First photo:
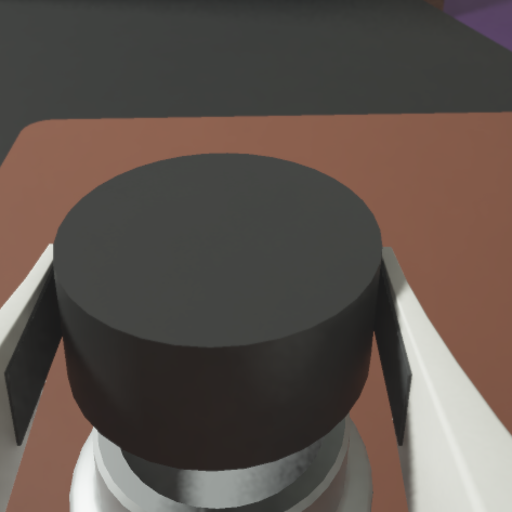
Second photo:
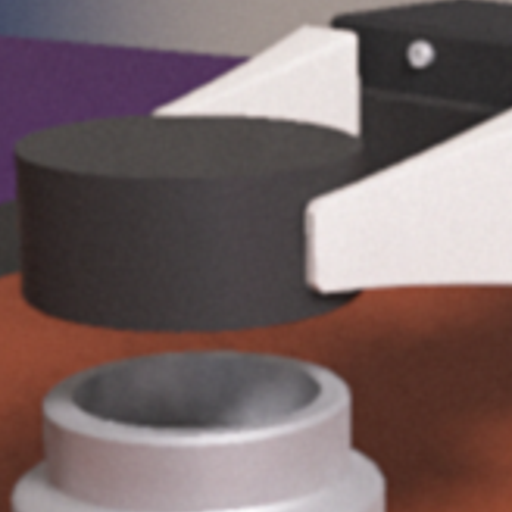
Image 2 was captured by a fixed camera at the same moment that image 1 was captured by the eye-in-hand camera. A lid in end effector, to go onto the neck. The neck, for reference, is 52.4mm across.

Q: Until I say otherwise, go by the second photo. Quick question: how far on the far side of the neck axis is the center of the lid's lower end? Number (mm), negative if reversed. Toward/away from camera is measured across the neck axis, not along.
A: 0
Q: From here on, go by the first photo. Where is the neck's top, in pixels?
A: (223, 408)
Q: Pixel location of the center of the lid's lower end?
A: (221, 338)
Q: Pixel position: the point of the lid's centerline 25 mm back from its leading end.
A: (220, 230)
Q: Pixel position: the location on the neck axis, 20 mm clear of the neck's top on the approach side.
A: (222, 333)
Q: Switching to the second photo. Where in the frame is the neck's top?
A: (197, 391)
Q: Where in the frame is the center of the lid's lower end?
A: (195, 288)
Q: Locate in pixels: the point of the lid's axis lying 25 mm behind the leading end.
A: (191, 145)
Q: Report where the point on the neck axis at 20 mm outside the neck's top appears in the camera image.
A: (194, 280)
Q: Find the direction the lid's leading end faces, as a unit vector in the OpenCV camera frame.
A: [-0.03, 0.96, 0.26]
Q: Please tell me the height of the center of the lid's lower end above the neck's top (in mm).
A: 19 mm
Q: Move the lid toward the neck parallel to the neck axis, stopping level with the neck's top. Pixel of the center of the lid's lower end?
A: (198, 391)
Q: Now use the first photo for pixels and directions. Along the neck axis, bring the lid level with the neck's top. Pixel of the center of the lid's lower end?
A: (222, 408)
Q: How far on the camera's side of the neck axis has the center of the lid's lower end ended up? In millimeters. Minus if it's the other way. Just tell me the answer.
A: 0
